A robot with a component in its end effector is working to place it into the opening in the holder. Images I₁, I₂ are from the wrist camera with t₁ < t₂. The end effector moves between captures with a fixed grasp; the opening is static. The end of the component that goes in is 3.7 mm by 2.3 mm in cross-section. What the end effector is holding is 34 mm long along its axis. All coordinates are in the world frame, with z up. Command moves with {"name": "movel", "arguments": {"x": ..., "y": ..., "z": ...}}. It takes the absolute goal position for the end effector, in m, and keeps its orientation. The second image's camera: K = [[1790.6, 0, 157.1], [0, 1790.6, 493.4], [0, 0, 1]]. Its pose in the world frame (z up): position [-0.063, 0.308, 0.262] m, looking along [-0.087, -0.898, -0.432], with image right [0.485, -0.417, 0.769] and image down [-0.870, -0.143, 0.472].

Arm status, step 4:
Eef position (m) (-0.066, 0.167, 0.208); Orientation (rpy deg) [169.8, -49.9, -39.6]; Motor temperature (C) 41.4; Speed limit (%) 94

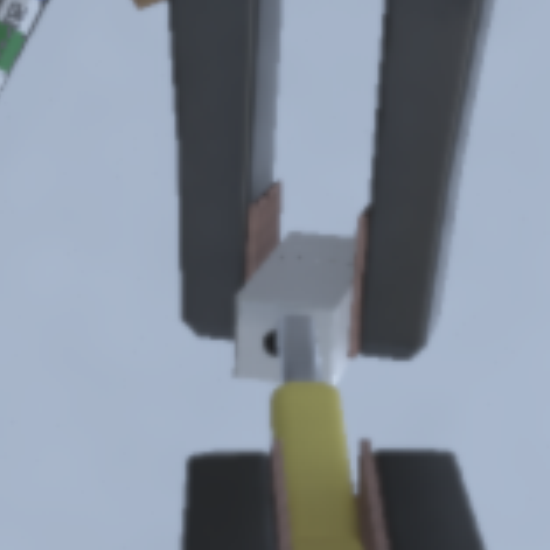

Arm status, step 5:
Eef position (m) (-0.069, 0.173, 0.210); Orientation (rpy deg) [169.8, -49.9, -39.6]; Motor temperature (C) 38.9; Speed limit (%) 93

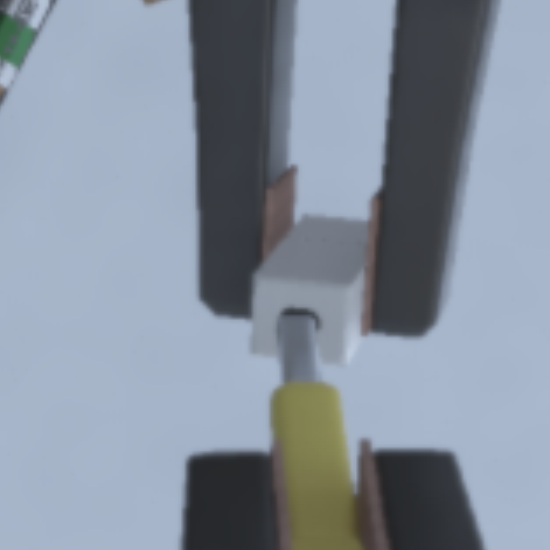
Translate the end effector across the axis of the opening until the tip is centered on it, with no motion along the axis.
{"name": "movel", "arguments": {"x": -0.072, "y": 0.172, "z": 0.209}}

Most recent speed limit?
93%

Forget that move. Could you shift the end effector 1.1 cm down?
{"name": "movel", "arguments": {"x": -0.069, "y": 0.173, "z": 0.199}}
